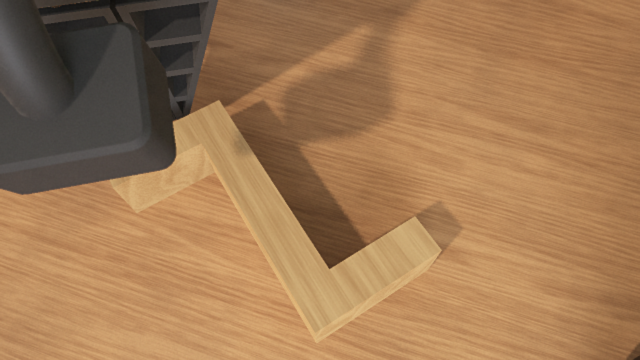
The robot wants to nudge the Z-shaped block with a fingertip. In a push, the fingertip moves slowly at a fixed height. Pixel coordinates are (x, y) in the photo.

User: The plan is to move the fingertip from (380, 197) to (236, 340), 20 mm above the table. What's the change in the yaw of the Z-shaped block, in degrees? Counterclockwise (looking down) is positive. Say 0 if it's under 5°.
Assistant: -35
